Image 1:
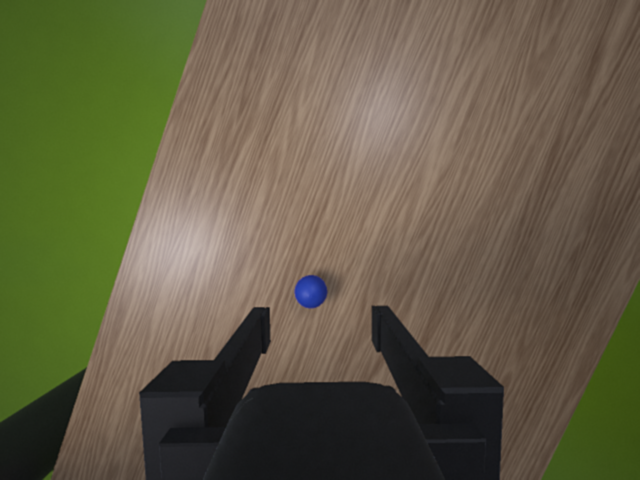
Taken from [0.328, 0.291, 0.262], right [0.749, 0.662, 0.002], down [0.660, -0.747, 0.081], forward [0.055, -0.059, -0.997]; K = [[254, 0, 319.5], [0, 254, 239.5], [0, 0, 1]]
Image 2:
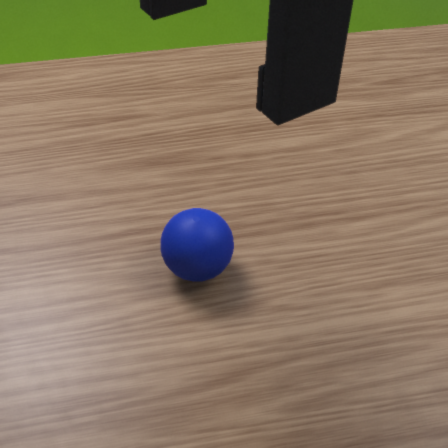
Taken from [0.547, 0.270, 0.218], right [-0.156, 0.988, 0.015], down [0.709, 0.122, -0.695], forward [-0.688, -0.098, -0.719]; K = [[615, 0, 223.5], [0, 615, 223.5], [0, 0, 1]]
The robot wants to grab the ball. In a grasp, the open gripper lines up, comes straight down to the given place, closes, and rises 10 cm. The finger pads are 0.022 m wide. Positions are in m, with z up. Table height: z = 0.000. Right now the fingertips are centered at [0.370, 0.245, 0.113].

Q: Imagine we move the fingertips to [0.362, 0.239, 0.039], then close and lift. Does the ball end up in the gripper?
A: No.
